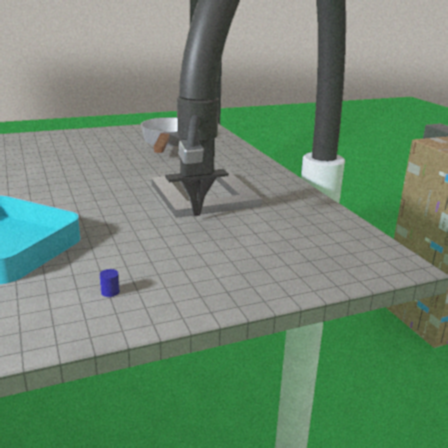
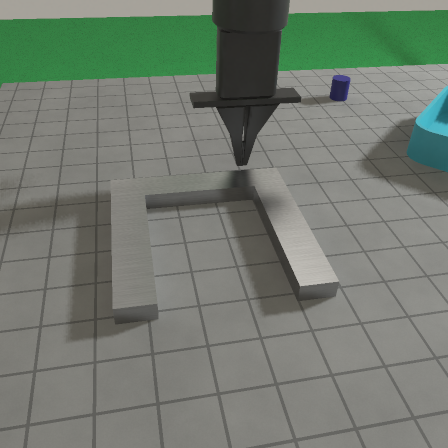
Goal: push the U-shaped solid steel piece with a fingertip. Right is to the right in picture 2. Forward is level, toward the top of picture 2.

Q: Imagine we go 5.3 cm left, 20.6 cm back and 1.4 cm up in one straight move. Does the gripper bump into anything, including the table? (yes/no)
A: yes
